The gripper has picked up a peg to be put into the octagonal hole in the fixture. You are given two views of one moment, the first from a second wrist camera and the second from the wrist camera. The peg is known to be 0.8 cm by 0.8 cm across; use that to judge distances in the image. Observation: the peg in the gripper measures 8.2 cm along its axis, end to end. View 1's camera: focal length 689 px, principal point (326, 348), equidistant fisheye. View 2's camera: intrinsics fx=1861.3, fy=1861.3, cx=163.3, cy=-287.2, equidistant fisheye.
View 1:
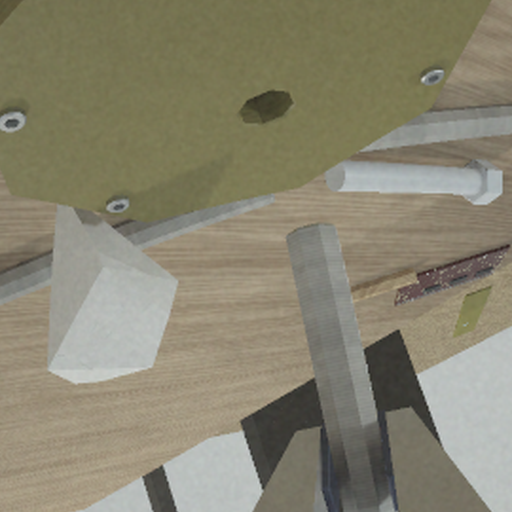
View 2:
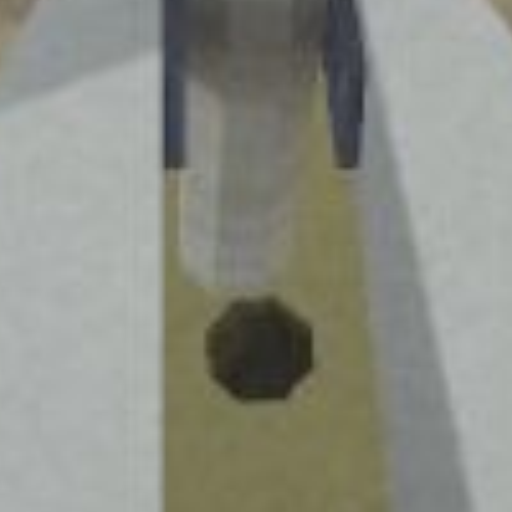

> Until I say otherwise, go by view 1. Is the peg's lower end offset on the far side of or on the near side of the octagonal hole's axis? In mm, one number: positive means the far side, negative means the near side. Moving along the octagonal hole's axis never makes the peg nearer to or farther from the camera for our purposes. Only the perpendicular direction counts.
3

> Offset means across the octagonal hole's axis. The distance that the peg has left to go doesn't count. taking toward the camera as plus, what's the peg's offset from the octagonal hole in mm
-3 mm

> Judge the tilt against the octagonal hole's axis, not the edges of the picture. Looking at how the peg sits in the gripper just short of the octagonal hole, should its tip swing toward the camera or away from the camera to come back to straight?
Its tip should swing 7° away from the camera.

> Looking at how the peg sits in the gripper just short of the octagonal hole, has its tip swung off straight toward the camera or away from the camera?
Its tip has swung 7° toward the camera.
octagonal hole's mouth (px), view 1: (266, 109)
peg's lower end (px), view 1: (310, 230)
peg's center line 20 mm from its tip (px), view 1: (336, 351)
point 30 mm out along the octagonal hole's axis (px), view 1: (323, 264)
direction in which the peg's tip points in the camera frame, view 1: [-0.21, -0.97, 0.09]
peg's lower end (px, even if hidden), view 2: (233, 247)
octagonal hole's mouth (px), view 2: (258, 348)
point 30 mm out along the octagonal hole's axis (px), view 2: (220, 258)
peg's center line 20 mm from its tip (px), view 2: (243, 132)
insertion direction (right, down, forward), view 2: [0.14, 0.53, 0.84]
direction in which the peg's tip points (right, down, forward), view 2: [0.00, 0.63, 0.78]
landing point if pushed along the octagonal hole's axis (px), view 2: (260, 317)
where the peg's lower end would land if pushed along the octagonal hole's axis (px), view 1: (269, 117)
